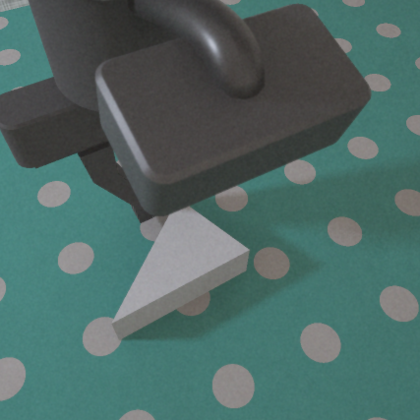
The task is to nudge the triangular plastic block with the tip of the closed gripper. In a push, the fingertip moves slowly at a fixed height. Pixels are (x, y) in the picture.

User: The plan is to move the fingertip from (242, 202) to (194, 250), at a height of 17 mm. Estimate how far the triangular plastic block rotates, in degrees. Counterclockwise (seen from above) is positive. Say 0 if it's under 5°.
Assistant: 0
